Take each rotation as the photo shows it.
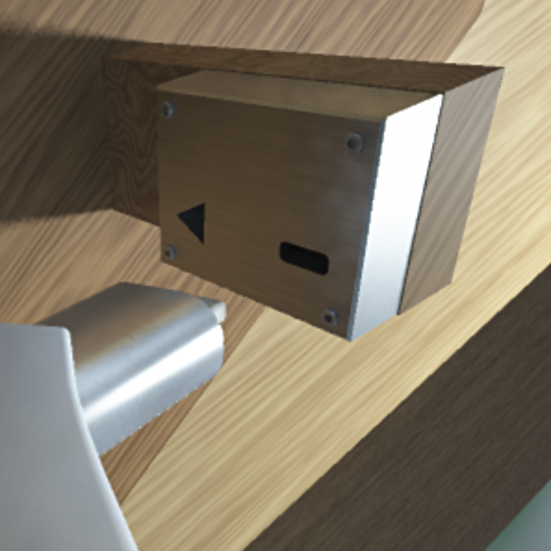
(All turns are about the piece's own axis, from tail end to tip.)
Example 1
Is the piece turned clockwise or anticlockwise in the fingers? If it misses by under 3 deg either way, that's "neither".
anticlockwise
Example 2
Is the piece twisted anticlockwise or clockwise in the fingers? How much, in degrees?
anticlockwise, 17 deg
